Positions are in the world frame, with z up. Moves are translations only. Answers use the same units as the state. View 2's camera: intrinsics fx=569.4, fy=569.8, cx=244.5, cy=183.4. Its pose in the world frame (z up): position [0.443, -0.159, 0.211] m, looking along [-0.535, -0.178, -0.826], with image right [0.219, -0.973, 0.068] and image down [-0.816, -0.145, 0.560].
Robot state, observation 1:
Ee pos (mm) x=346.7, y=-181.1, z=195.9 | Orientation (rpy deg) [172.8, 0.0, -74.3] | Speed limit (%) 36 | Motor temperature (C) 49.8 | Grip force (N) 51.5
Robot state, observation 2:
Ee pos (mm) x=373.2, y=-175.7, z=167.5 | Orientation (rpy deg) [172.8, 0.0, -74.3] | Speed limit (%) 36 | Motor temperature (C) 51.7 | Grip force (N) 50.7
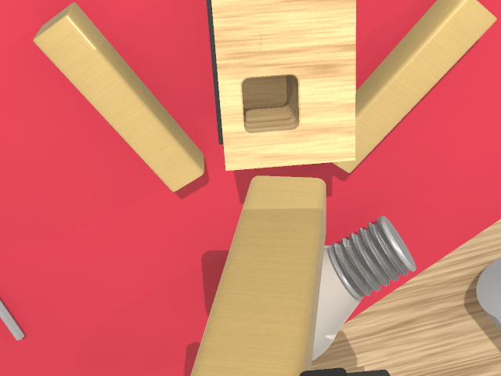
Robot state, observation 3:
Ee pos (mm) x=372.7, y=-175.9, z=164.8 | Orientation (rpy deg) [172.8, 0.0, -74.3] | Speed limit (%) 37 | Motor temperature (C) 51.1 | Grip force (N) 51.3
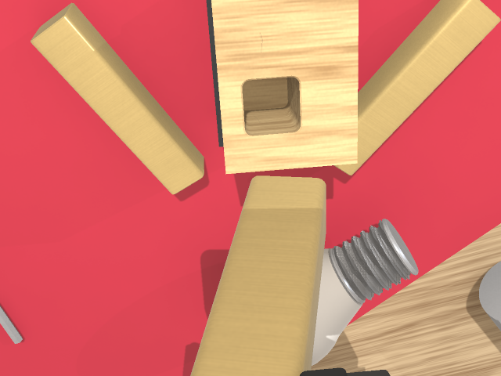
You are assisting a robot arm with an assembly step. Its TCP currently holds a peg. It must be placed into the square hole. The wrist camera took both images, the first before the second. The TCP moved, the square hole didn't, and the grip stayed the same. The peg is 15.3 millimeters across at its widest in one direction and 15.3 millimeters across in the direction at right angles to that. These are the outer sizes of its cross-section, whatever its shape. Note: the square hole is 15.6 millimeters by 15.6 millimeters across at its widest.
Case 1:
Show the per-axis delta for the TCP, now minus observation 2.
x=-0.5, y=-0.2, z=-2.7
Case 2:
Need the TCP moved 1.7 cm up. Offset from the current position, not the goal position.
x=0.0, y=0.0, z=17.0
